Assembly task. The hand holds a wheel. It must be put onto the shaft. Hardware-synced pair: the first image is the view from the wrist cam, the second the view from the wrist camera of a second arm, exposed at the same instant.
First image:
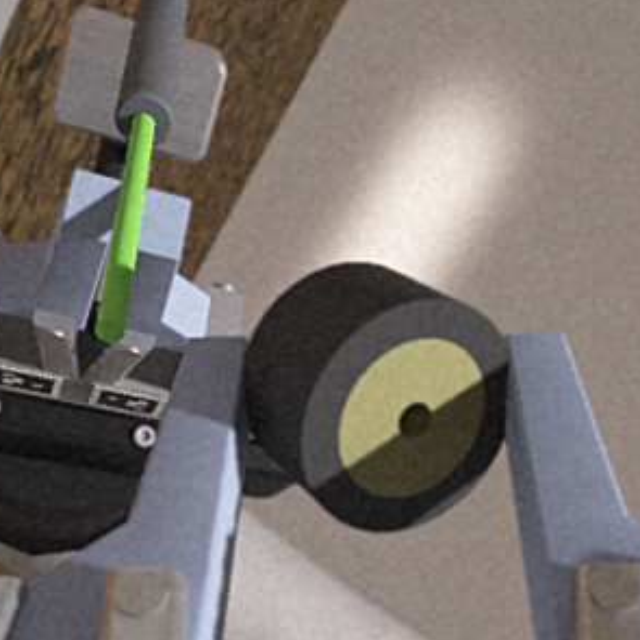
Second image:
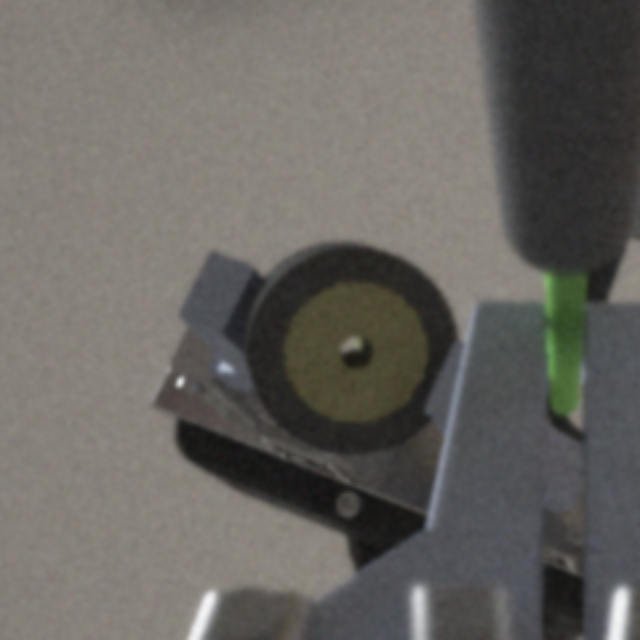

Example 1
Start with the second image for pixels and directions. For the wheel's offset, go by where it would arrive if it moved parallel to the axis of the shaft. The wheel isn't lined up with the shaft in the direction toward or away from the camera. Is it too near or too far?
Too far

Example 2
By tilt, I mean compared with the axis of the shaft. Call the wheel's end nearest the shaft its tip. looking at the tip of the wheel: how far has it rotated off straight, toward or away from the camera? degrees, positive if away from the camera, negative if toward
-28°

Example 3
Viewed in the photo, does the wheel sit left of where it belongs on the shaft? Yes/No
Yes

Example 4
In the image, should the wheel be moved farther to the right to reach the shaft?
Yes

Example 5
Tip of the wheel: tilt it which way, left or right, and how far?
9° to the left
